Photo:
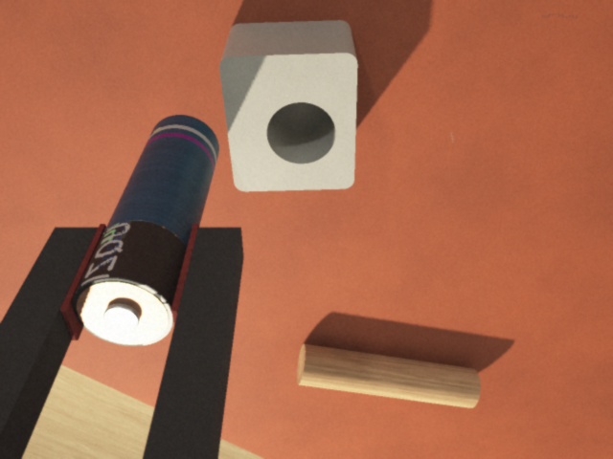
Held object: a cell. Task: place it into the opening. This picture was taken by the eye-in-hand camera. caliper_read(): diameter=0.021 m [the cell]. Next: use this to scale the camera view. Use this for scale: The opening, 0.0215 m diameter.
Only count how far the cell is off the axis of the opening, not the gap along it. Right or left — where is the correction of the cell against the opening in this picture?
Right
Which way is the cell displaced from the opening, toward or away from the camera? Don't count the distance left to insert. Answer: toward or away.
away
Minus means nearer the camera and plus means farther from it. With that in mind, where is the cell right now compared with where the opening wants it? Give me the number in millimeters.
+8.9 mm
